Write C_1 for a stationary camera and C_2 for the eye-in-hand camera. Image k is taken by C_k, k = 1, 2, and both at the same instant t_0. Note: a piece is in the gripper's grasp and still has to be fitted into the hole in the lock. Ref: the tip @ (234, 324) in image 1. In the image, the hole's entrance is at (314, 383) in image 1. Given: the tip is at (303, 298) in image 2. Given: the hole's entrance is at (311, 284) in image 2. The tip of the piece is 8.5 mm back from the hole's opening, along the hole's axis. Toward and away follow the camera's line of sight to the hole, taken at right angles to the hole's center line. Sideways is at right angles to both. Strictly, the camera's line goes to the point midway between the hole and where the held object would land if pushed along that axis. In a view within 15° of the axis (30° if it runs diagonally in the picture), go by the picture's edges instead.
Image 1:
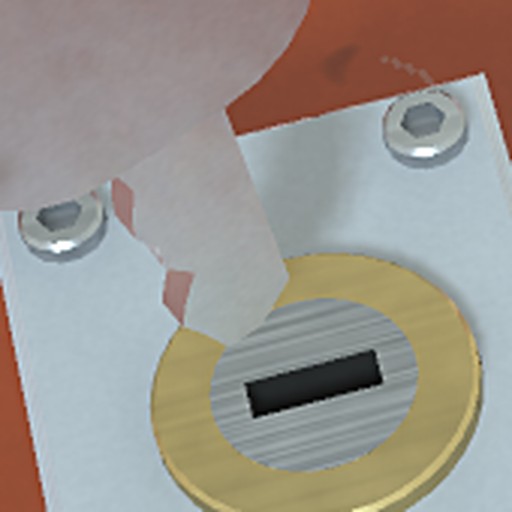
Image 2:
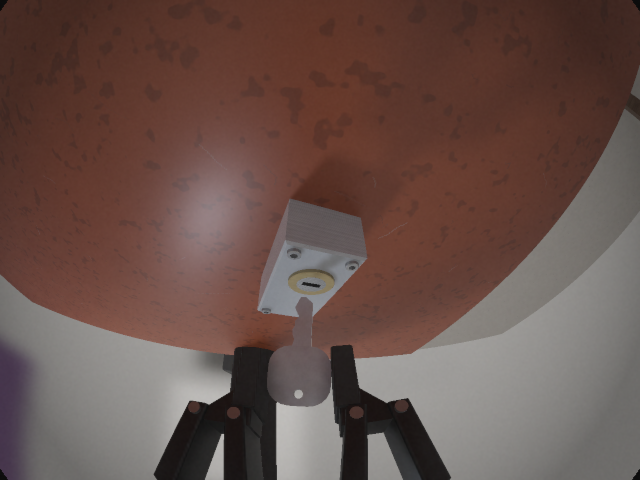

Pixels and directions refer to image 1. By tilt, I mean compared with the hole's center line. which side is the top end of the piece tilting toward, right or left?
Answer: left

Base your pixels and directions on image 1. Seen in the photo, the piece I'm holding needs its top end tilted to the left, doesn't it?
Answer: No

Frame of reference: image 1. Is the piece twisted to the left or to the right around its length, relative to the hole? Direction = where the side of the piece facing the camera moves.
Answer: right

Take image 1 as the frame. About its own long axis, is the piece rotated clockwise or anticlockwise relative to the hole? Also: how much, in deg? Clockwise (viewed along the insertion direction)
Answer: anticlockwise, 22 deg

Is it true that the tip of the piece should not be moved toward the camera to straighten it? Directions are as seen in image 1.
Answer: No

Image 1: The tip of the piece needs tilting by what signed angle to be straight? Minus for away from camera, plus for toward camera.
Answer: +2°

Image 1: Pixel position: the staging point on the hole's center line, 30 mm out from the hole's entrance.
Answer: (229, 128)

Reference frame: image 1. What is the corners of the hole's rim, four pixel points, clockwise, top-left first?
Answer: (244, 383), (374, 348), (384, 384), (252, 419)

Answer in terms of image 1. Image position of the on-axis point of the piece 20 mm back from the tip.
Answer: (167, 163)

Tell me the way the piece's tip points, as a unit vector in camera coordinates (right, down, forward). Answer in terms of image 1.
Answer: [0.04, 0.49, 0.87]

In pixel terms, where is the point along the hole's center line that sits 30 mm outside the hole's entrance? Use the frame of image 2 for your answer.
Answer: (311, 341)

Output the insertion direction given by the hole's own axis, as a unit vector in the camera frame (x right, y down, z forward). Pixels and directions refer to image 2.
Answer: [-0.01, -0.77, 0.64]

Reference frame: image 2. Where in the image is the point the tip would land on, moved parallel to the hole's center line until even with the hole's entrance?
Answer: (304, 283)

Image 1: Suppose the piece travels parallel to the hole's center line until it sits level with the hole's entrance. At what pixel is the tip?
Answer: (258, 391)

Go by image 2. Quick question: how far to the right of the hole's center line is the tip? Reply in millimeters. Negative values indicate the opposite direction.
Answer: -3.6

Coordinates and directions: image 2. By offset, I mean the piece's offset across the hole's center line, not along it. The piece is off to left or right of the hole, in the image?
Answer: Left
